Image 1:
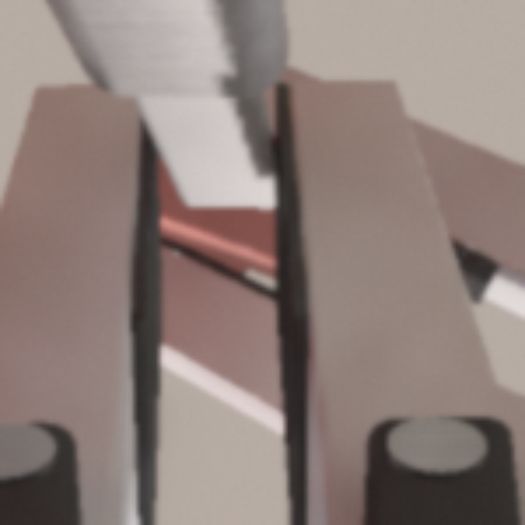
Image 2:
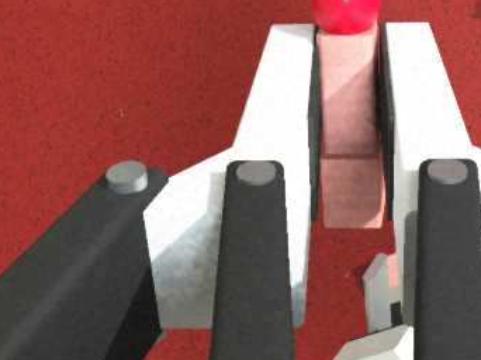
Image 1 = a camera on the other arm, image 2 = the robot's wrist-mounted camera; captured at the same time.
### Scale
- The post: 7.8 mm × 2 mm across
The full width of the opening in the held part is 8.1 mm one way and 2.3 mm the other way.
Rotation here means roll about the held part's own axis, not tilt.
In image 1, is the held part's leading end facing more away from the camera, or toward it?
toward
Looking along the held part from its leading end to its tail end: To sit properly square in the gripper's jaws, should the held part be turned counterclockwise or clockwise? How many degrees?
clockwise, 7°
